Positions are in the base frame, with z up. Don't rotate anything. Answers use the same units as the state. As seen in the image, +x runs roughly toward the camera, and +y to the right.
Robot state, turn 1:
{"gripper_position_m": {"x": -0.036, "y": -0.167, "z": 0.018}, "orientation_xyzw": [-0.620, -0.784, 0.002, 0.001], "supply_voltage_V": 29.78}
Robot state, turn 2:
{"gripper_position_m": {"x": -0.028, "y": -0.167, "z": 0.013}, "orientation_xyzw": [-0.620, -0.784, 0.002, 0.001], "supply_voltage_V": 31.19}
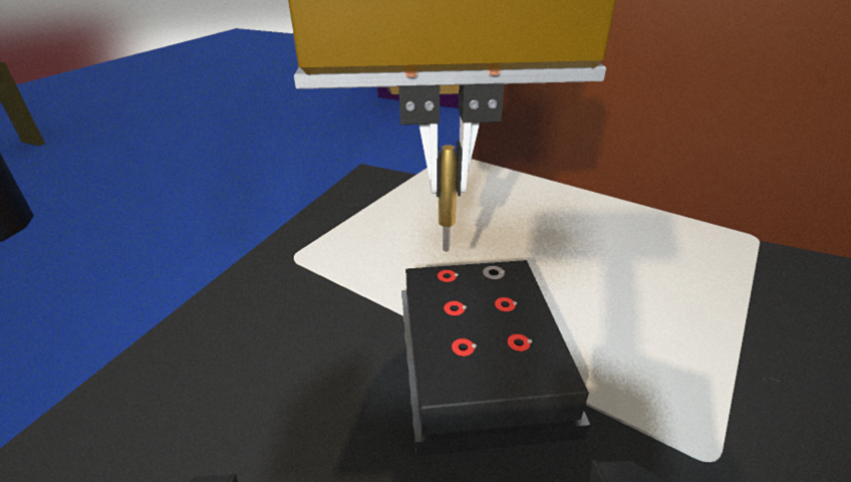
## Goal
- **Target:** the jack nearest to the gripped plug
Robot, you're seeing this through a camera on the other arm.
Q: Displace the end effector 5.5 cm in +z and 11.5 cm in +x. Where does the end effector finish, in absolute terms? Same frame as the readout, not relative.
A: {"x": 0.087, "y": -0.167, "z": 0.068}
